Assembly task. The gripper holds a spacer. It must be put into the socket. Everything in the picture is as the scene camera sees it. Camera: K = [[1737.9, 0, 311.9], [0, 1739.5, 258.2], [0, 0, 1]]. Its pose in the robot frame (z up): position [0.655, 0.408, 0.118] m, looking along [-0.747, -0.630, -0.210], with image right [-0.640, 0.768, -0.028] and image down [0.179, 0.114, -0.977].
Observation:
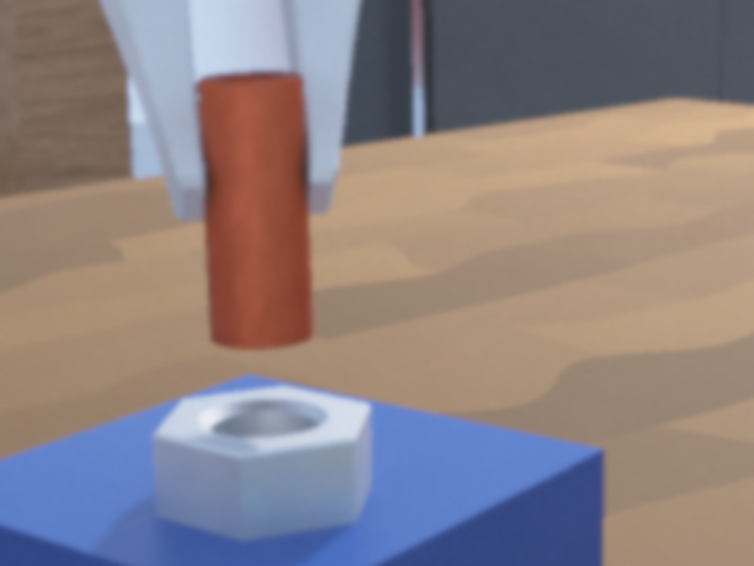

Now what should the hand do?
It's lined up and straight, so push it straight in.
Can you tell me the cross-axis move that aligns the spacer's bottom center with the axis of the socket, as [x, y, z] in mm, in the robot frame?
[0.4, 0.1, 0.0]
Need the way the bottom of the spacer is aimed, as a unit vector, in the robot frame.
[-0.01, 0.01, -1.00]
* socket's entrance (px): (263, 417)
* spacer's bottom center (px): (262, 336)
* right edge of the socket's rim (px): (318, 415)
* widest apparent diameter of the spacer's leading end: 104 px
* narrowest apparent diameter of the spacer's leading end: 26 px
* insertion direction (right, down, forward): [0.03, 0.98, 0.21]
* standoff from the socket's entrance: 10.0 mm
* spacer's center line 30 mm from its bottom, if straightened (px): (253, 83)
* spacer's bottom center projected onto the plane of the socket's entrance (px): (264, 416)
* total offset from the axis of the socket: 0.4 mm
